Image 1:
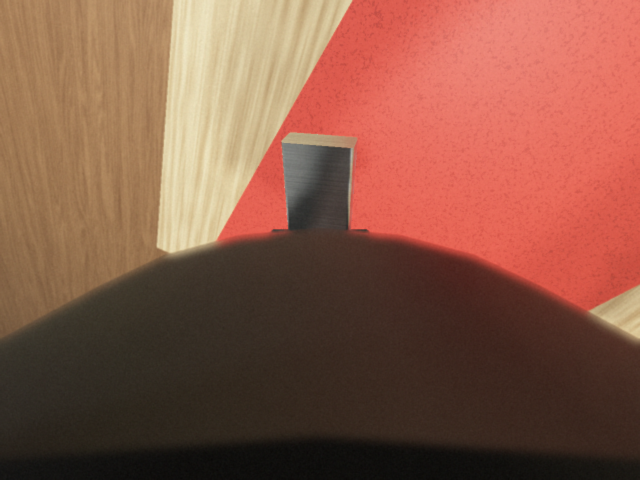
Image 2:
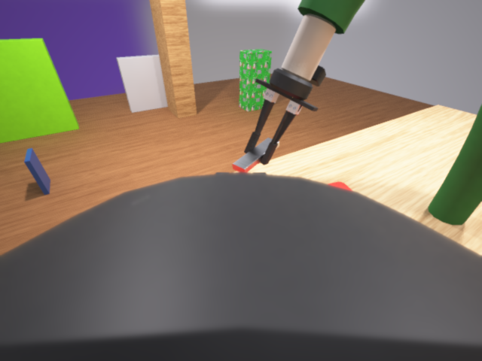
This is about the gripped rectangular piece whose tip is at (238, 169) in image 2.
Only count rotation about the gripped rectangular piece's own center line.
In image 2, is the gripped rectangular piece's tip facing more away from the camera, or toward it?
toward

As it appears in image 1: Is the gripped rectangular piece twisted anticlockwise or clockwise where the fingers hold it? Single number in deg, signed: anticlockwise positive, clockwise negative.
-13

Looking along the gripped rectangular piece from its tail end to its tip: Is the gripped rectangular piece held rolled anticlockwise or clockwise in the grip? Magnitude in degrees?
13 degrees clockwise
